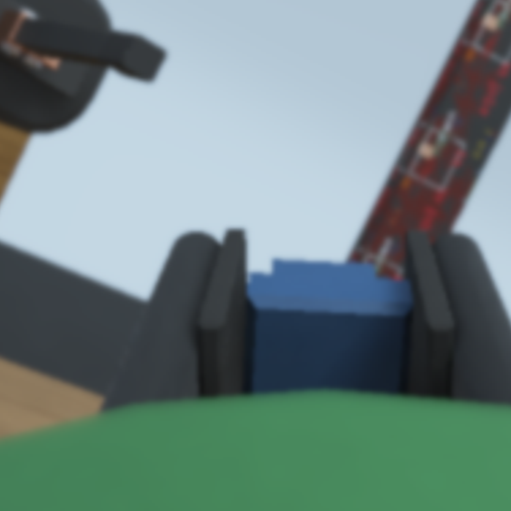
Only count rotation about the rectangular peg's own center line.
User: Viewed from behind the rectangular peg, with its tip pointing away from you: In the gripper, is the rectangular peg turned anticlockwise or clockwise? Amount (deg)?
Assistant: clockwise, 3°
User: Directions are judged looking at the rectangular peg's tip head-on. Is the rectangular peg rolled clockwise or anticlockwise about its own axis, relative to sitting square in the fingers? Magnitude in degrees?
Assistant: anticlockwise, 3°
